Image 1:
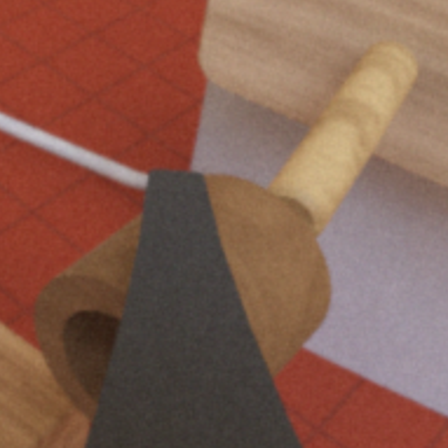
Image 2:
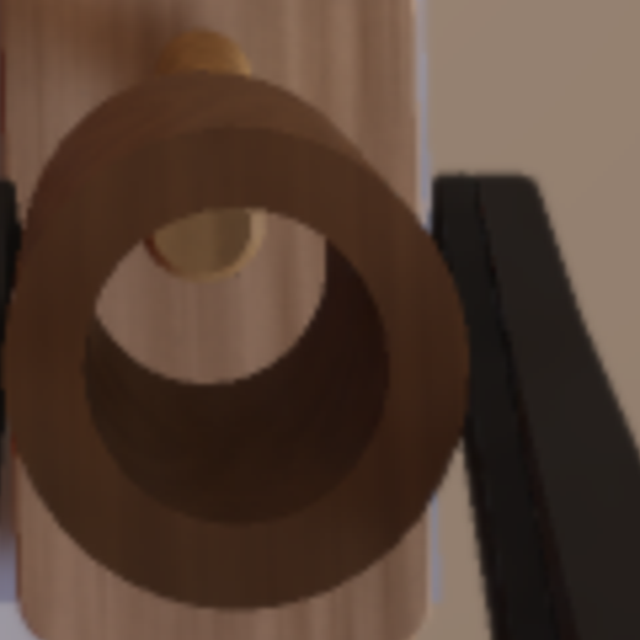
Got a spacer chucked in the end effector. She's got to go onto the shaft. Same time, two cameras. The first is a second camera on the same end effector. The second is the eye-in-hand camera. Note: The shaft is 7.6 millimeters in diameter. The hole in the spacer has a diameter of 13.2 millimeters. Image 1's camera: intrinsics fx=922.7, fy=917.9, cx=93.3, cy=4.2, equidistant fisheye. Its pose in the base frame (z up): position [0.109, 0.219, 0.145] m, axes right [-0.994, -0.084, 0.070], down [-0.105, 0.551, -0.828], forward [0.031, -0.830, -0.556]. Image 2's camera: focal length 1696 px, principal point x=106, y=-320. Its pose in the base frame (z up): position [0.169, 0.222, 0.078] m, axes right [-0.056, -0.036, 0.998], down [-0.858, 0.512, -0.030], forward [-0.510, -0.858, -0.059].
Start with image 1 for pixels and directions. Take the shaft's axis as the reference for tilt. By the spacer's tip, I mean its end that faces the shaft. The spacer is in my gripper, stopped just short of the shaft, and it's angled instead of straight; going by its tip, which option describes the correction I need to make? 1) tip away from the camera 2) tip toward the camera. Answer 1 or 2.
2

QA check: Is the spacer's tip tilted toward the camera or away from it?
The tip is tilted 2° away from the camera.

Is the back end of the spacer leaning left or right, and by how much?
Left, 8°

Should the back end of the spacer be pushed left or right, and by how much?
Right, 8°

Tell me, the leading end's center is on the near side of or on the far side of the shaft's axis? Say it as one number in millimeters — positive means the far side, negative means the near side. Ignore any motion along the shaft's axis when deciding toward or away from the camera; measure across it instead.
0
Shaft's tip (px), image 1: x=289, y=218
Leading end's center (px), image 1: x=243, y=261
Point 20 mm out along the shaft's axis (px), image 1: x=196, y=346
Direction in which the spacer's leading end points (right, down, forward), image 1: [0.65, -0.32, 0.69]
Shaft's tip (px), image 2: x=201, y=224
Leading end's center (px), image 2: x=205, y=257
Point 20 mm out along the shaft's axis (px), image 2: x=200, y=371
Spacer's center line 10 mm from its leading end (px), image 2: x=219, y=307
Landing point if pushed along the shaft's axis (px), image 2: x=205, y=205
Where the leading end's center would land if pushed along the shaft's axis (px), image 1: x=279, y=211

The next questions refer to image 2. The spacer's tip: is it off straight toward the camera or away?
Away, by 7°.

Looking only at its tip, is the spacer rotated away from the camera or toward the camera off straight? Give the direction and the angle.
Away from the camera, 7°
